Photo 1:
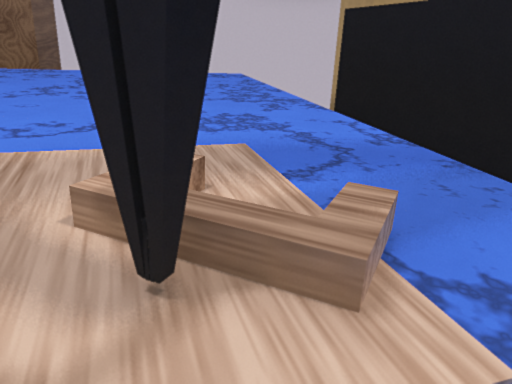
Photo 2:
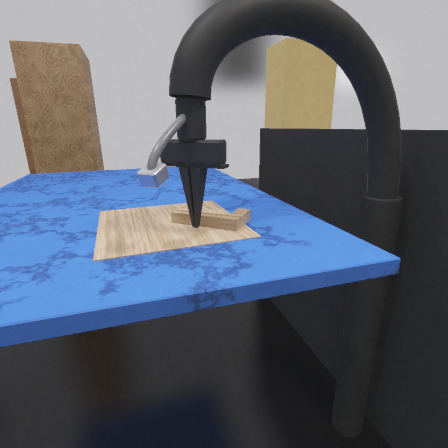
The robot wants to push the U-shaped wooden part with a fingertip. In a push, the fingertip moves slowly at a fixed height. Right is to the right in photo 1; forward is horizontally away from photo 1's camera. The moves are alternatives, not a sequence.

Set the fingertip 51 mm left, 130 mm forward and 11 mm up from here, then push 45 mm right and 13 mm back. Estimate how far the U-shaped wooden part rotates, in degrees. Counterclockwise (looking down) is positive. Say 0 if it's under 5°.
-8

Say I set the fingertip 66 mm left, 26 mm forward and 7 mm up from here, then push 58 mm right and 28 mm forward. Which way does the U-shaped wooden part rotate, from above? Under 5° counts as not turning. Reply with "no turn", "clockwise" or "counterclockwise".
clockwise
